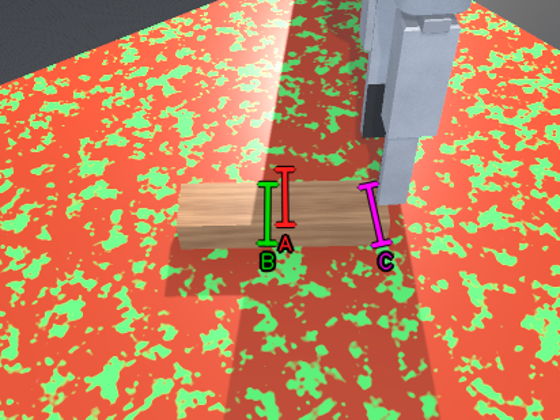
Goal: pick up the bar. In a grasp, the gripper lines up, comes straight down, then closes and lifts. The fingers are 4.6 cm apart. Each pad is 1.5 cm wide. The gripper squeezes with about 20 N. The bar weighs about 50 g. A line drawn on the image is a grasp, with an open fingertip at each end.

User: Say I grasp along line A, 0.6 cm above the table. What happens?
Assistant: A finger hits the bar on the way in.
